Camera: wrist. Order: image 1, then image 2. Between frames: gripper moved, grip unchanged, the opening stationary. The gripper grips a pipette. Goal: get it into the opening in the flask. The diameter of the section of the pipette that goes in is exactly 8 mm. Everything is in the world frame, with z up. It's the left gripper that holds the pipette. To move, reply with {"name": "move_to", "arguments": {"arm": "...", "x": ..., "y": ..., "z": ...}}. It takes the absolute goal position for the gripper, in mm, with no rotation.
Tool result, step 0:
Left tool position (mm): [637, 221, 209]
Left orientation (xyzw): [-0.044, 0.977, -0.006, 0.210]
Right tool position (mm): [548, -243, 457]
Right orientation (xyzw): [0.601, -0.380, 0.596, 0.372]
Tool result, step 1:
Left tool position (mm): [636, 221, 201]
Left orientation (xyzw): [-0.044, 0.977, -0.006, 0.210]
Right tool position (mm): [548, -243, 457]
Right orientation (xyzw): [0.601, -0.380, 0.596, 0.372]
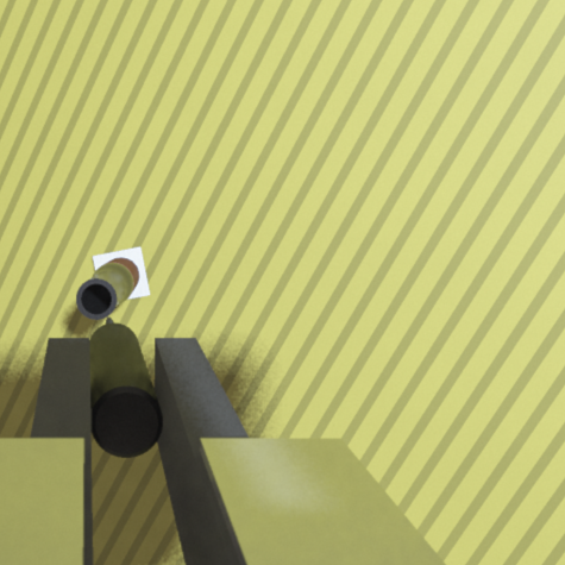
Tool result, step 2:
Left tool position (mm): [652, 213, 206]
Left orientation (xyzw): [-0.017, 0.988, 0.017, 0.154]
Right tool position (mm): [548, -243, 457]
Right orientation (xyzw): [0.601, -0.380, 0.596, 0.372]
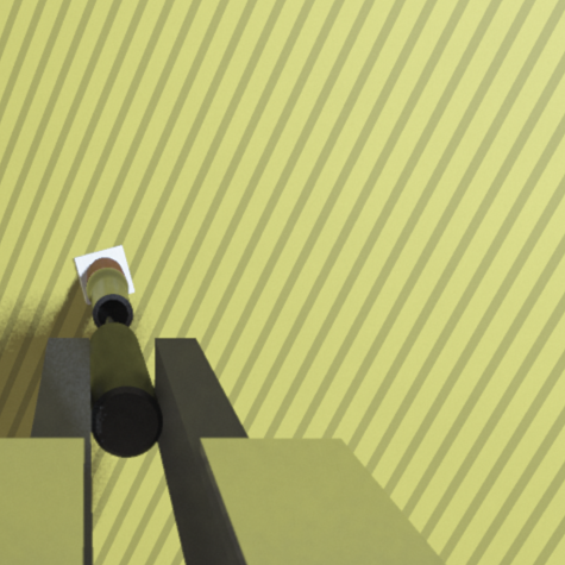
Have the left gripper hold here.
{"name": "move_to", "arguments": {"arm": "left", "x": 652, "y": 213, "z": 206}}
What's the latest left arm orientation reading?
[-0.017, 0.988, 0.017, 0.154]
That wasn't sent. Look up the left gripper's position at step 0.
[637, 221, 209]
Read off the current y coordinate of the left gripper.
213
